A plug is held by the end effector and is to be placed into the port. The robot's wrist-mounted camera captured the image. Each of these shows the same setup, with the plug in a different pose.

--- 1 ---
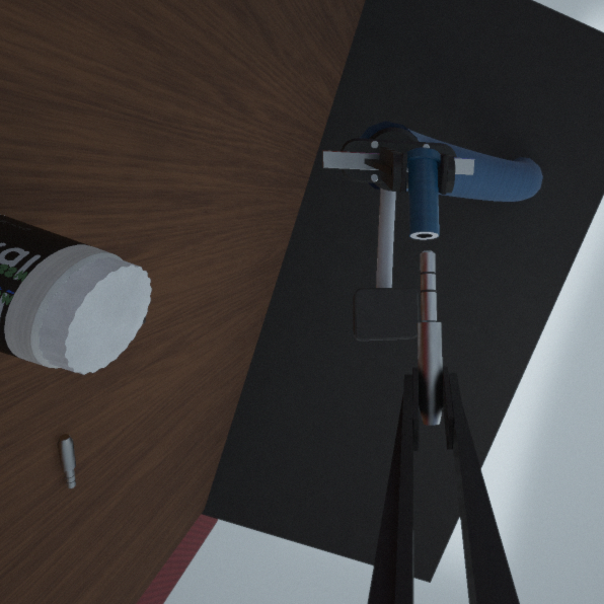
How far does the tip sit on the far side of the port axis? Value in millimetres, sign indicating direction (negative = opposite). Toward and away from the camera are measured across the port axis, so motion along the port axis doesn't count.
3.2
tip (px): (427, 251)
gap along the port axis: 6.1 mm

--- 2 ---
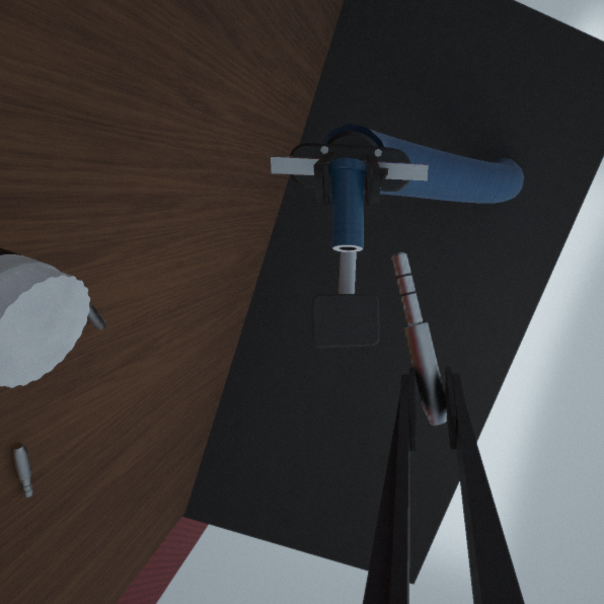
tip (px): (398, 253)
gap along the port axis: 2.1 mm

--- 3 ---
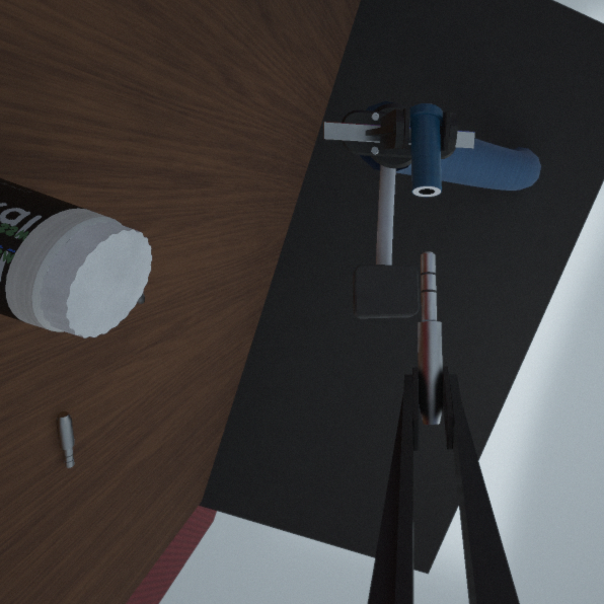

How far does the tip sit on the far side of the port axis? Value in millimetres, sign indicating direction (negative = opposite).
7.8
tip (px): (427, 253)
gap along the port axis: 24.5 mm
